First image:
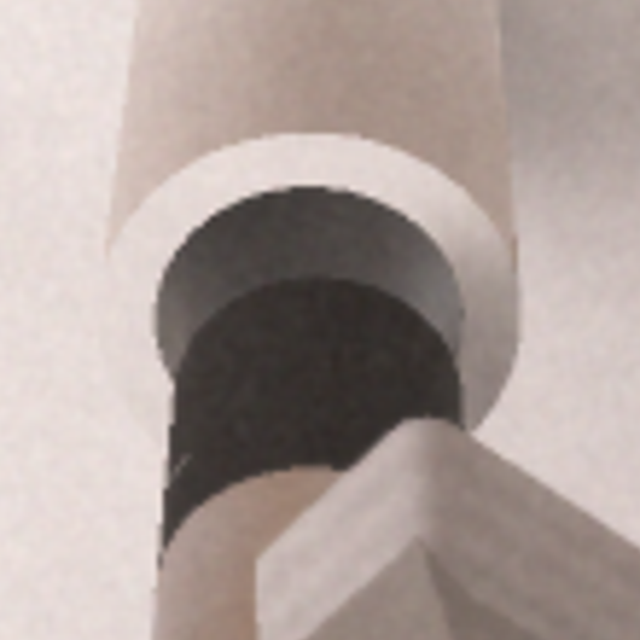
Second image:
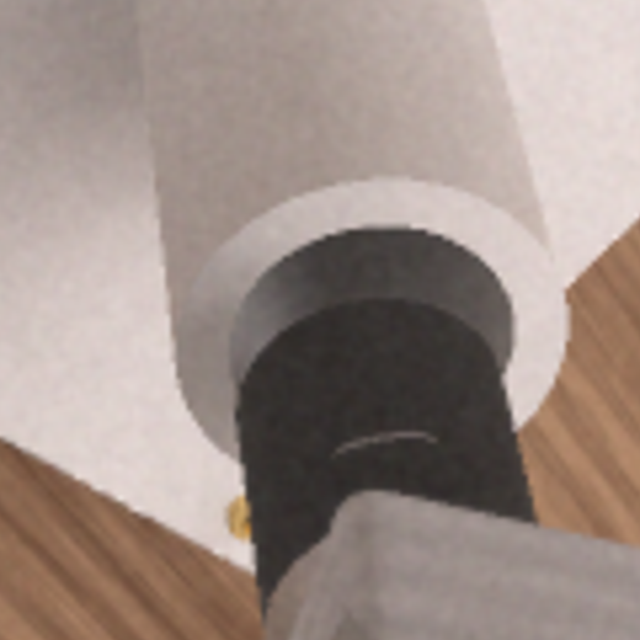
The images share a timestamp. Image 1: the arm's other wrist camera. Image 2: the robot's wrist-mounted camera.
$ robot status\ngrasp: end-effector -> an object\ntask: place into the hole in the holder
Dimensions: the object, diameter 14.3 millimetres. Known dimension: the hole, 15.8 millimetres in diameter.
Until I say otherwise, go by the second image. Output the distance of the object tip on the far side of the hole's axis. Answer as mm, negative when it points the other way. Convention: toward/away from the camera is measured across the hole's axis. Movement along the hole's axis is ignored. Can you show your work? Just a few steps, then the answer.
The second image: leading end at (369, 403), hole at (372, 345)
The first image: leading end at (317, 398), hole at (308, 323)
Let g be the gap along the axis, d the offset away from the second image's camera, and s the offset to the right in the second image
s ≈ -0.7 mm
In the second image it looks 2.9 mm out along the axis: 0.63 g + 0.78 d = 2.9
In the first image it looks 3.6 mm out along the axis: 0.52 g - 0.83 d - 0.2 s = 3.6
Solving: g = 5.5 mm, d = -0.7 mm
So: -0.7
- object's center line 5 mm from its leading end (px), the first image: (316, 454)
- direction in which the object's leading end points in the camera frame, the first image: [0.04, -0.62, 0.78]
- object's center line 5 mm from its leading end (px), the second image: (381, 464)
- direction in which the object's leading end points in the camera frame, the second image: [-0.11, -0.72, 0.69]
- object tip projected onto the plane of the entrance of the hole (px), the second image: (357, 337)
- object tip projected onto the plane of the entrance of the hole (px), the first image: (318, 338)

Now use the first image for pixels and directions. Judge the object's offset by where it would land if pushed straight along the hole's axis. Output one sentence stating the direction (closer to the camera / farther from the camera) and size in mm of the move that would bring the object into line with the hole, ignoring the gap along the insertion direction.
Move it 0.9 mm closer to the camera.

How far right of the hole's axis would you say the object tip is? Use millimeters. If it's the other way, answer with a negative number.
+0.5
